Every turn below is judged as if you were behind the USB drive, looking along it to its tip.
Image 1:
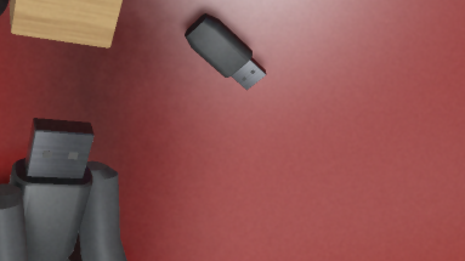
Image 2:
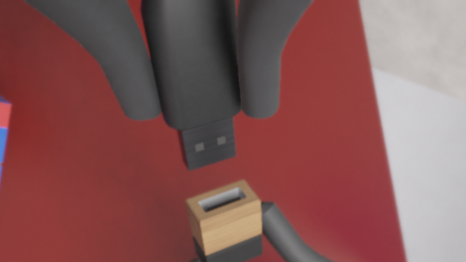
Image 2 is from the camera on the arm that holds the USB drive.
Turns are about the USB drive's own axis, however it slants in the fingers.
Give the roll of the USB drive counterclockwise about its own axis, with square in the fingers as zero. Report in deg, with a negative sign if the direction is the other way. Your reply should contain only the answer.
25
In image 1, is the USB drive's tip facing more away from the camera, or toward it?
Toward
